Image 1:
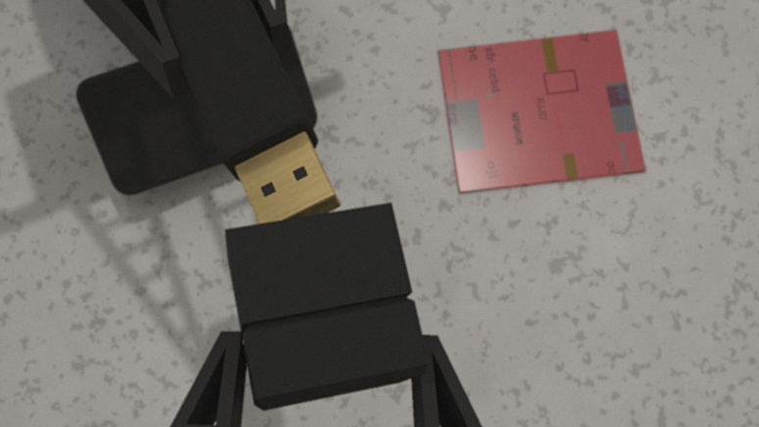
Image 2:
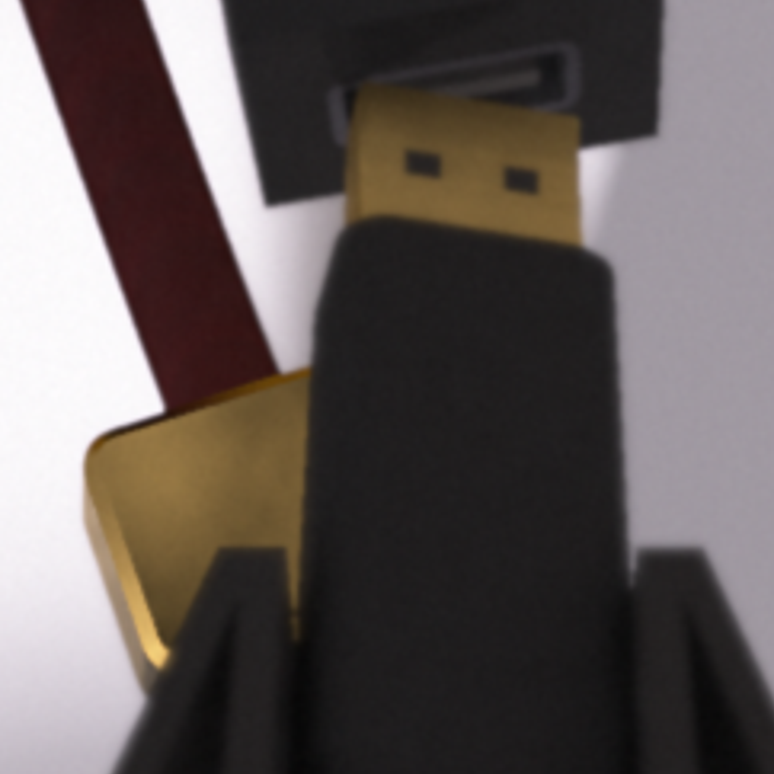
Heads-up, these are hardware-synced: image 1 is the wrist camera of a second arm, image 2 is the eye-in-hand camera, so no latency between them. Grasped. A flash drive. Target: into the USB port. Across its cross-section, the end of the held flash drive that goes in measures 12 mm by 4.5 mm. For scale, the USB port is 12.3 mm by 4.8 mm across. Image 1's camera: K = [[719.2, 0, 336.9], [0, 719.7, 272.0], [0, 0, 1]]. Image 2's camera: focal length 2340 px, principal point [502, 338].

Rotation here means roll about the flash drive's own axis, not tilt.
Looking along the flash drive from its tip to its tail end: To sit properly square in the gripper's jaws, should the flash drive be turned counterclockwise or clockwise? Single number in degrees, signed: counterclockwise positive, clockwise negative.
-13
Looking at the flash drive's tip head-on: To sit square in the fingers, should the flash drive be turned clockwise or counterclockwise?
clockwise
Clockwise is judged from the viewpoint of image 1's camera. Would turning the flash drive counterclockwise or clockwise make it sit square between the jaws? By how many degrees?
clockwise, 13 degrees
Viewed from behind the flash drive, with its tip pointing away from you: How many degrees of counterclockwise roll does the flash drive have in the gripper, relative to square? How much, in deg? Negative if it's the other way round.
-13
